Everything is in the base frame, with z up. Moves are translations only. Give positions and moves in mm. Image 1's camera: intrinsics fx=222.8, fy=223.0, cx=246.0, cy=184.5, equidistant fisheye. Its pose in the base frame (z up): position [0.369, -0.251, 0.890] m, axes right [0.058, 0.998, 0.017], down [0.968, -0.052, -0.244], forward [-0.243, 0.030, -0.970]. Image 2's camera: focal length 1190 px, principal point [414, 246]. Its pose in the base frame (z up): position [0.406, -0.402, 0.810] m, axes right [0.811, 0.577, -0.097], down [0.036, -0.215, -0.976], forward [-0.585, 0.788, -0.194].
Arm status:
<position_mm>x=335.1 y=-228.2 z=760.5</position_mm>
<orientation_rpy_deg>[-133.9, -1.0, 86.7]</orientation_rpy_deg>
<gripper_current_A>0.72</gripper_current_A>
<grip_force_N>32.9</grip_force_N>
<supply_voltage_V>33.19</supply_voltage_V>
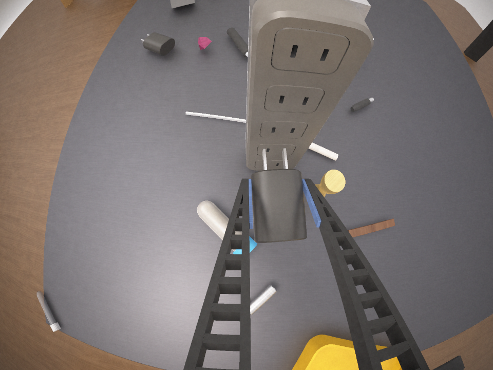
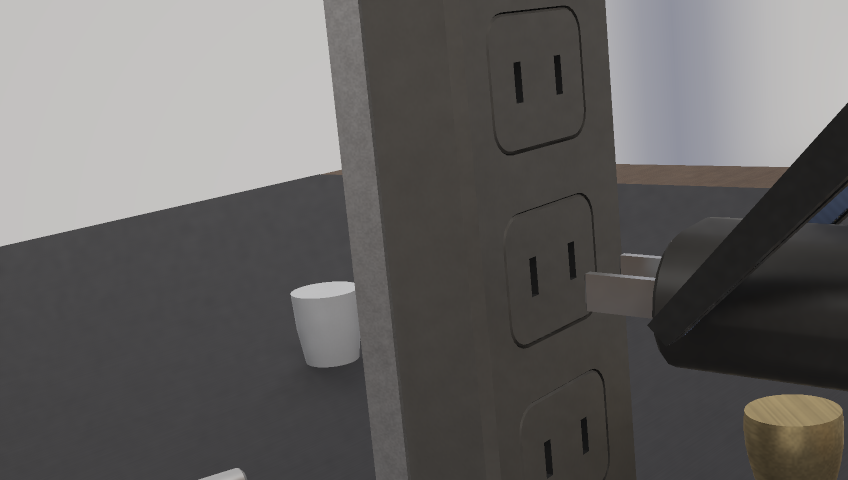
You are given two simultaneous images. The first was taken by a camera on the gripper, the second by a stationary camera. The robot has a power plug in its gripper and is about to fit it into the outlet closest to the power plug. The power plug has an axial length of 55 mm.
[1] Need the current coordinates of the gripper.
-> x=335.1 y=-228.2 z=760.5
